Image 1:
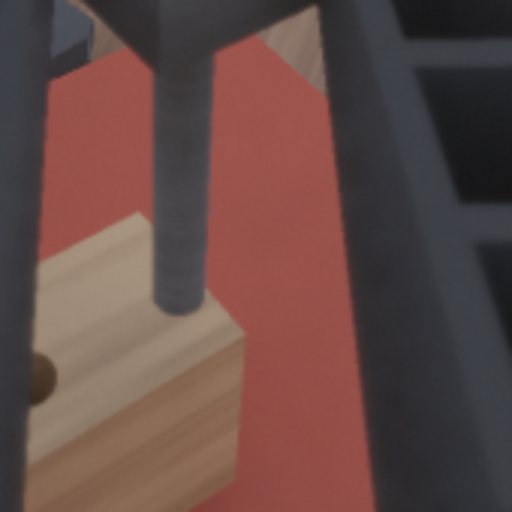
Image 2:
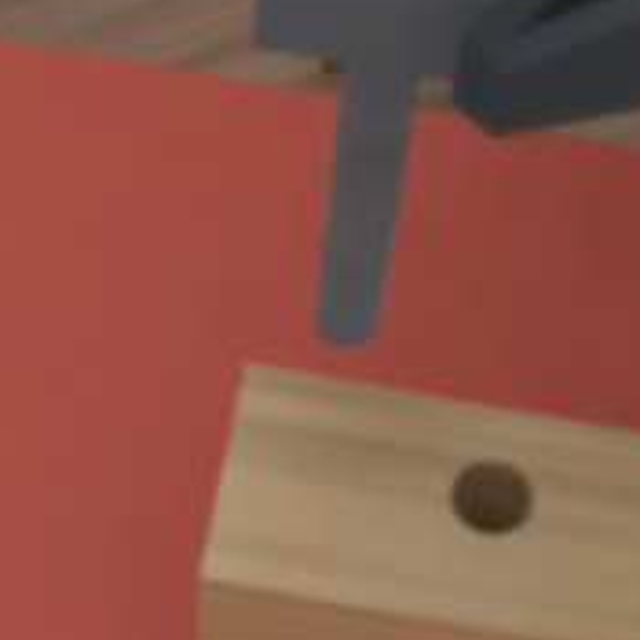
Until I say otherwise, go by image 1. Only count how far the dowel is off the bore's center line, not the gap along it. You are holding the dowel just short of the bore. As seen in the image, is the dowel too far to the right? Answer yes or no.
Yes

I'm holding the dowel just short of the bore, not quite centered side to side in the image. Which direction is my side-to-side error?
Rightward.

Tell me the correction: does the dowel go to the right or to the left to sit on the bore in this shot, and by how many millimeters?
To the left, 17 millimeters

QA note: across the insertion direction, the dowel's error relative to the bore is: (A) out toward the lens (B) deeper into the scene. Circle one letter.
B
